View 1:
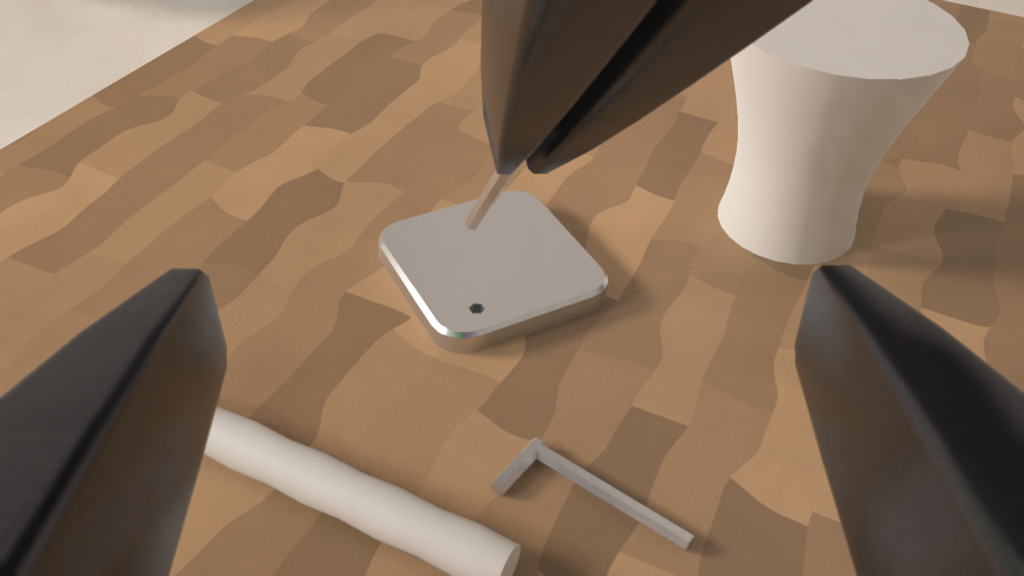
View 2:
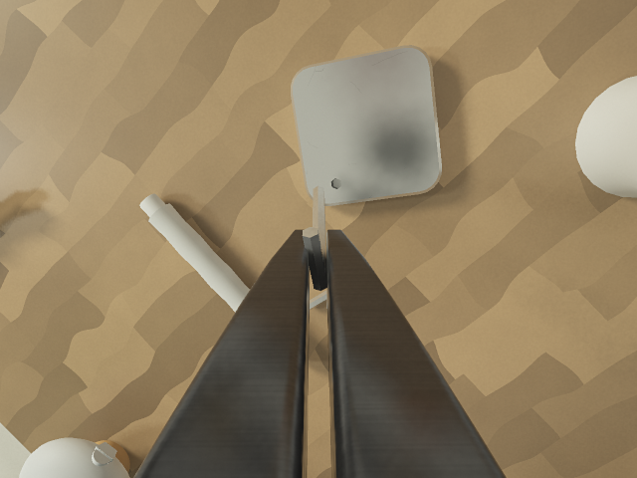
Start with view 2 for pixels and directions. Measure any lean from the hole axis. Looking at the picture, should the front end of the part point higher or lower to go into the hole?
lower
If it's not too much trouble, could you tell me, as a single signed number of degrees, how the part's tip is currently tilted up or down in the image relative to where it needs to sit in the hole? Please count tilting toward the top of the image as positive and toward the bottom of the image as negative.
+26°
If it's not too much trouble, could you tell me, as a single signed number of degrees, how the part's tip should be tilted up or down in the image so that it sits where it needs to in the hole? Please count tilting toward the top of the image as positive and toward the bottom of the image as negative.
-26°
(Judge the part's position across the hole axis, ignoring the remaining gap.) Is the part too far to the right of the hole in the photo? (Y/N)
N
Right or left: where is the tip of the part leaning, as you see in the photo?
left
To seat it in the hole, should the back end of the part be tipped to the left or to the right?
left
